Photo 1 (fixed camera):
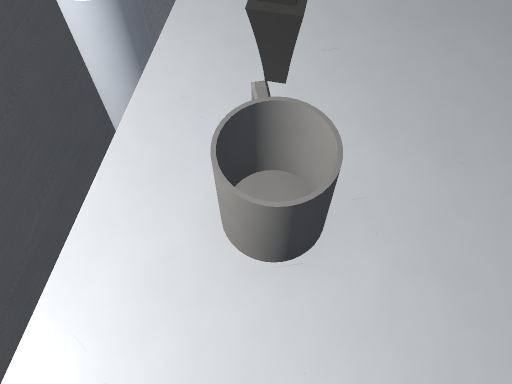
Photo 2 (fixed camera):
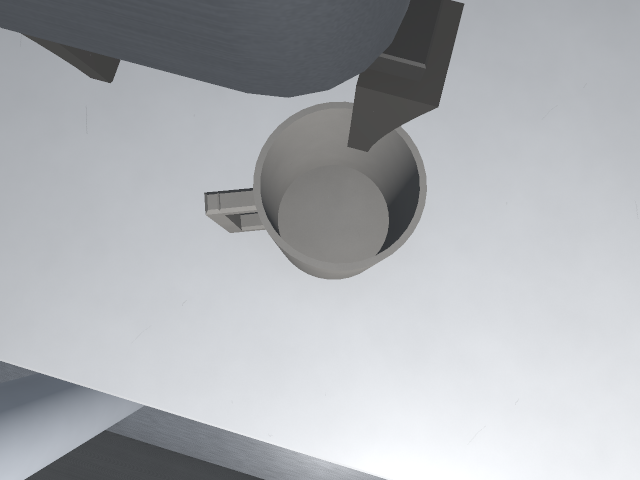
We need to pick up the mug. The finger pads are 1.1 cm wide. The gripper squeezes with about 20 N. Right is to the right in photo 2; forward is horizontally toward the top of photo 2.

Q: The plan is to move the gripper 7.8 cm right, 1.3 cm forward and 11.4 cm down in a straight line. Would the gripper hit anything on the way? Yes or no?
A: Yes
